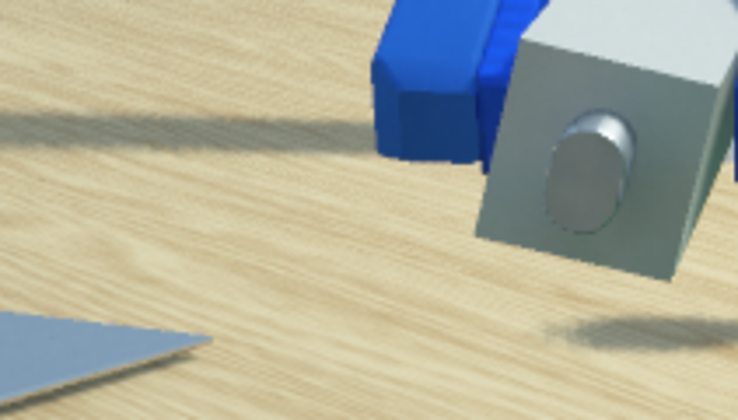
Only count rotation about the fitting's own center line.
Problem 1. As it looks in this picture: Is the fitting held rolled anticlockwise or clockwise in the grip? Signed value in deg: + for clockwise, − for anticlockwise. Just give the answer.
+12
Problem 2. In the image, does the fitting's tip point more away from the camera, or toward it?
toward
